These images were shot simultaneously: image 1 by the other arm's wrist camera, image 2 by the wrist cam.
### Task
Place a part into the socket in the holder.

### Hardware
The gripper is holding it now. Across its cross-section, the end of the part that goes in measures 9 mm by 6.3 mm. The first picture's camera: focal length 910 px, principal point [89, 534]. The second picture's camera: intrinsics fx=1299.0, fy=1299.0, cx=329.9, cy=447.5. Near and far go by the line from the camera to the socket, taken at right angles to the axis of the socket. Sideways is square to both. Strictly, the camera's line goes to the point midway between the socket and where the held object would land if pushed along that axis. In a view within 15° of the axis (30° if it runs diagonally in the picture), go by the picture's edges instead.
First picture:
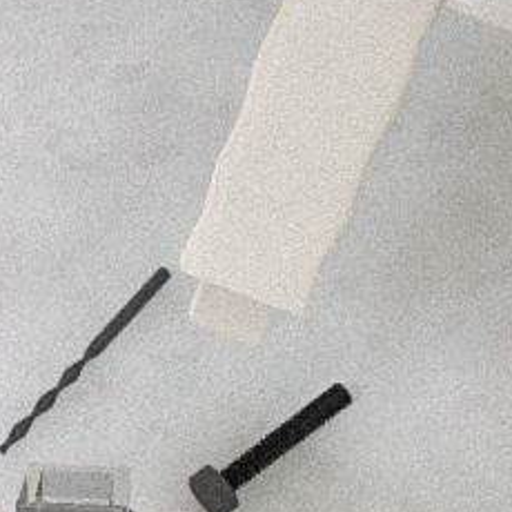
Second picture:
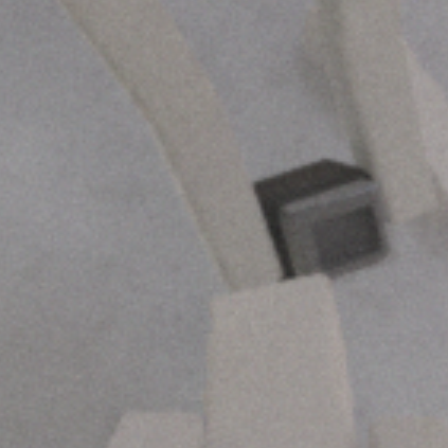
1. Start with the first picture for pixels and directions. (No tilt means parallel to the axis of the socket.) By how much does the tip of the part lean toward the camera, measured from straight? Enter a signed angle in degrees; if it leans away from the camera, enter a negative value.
8°
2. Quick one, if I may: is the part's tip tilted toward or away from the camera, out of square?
Toward
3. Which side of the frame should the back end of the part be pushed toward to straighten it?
Left
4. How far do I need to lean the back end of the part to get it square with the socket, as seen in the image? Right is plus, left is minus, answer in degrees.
-19°
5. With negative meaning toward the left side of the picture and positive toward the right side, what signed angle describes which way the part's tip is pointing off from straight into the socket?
-19°
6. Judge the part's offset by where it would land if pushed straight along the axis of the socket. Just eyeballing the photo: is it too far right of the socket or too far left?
It's too far right.
